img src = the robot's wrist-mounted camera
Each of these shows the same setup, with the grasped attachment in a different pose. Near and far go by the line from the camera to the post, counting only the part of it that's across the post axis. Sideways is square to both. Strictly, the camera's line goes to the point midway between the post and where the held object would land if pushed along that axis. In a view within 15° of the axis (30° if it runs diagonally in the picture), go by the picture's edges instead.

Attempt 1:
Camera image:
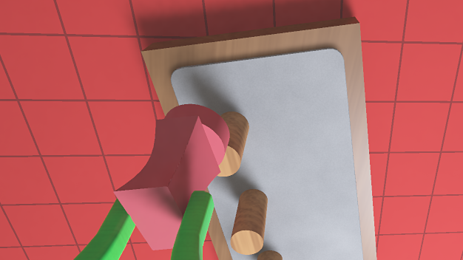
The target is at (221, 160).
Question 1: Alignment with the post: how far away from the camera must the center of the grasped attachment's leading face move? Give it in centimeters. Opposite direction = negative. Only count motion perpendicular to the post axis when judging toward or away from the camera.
2.62
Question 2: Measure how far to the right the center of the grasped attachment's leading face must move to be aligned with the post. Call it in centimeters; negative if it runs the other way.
1.42
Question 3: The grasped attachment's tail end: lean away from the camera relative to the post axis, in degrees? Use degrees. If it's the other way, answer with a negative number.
9.9

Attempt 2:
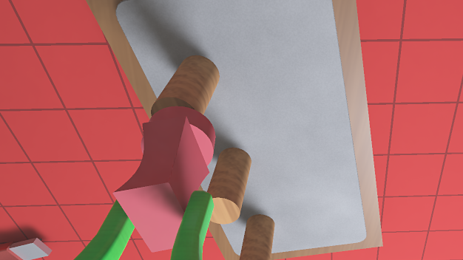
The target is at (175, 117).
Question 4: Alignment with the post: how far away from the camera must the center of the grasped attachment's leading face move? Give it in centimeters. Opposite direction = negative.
-0.01
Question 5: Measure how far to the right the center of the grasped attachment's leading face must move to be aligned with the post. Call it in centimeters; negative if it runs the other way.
-0.51

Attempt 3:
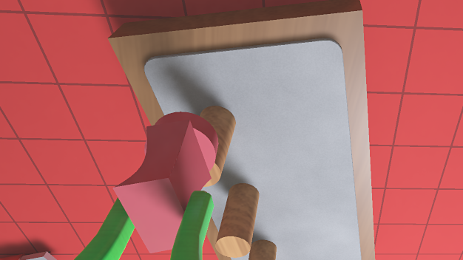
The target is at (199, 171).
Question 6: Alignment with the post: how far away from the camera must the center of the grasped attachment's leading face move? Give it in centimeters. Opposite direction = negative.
1.95
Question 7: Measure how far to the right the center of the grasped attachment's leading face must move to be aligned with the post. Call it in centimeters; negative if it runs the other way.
0.98
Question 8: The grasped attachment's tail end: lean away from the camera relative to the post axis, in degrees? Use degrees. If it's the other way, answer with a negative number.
-8.6

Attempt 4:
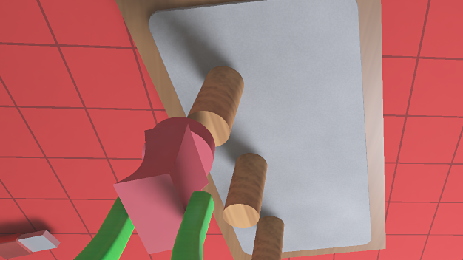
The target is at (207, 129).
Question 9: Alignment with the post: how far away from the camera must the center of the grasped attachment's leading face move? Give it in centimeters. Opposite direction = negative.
-0.44
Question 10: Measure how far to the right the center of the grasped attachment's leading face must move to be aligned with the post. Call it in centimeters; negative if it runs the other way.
0.64
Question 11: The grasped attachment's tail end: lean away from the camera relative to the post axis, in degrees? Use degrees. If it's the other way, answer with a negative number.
-13.1

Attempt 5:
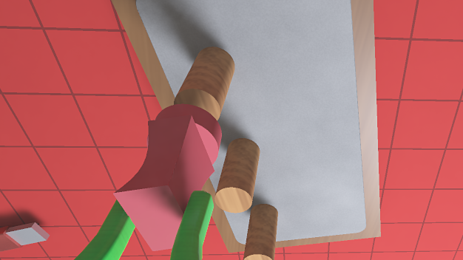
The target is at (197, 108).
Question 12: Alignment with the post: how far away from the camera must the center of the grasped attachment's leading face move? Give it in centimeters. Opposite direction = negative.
-0.29

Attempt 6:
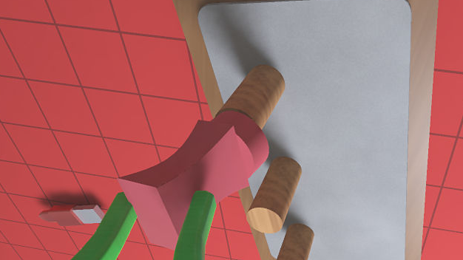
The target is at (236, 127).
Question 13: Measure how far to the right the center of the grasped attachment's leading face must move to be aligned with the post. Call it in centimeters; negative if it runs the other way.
-0.42

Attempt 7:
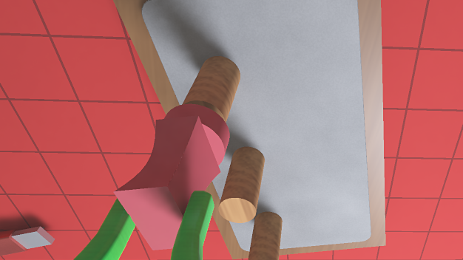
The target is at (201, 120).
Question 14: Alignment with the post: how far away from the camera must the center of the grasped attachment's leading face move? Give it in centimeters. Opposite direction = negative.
0.00
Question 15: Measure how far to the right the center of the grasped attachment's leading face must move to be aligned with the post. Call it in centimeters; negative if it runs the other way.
0.00
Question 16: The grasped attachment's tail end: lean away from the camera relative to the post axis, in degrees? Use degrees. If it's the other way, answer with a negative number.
0.0

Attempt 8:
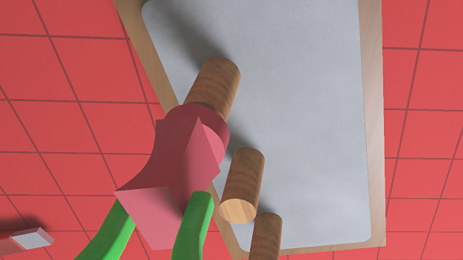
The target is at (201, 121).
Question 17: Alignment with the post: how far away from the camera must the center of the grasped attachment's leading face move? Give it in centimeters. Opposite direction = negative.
-0.01
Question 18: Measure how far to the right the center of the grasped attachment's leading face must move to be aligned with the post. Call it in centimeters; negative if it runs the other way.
0.02
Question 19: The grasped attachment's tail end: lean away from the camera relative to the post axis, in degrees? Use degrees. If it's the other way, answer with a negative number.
-0.1
